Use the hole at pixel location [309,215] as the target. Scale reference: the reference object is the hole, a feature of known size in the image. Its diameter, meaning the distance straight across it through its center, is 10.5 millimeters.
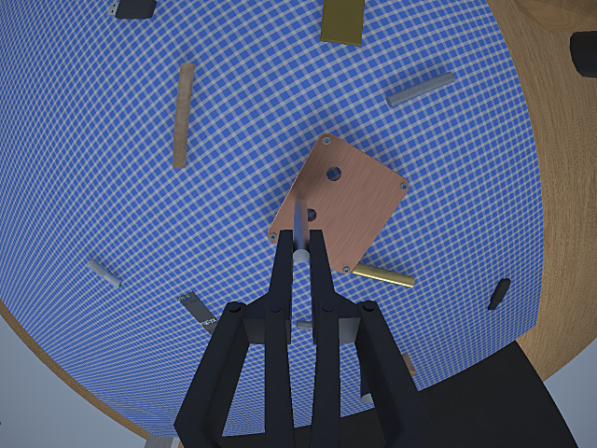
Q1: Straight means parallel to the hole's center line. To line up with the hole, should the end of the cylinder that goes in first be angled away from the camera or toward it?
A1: away
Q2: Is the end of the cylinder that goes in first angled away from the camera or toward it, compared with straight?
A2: toward
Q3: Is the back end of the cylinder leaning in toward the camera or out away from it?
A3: away
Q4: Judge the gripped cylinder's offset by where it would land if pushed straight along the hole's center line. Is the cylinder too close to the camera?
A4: Yes.
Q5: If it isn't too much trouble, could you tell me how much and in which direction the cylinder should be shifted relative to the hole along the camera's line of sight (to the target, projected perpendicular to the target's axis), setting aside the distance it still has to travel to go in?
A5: 11.1 mm away from the camera
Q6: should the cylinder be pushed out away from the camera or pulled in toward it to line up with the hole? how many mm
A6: pushed out away from the camera, 11.1 mm
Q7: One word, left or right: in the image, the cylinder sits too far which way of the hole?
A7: left
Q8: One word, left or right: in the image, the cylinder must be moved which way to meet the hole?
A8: right
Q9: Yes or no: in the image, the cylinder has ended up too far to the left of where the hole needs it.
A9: Yes
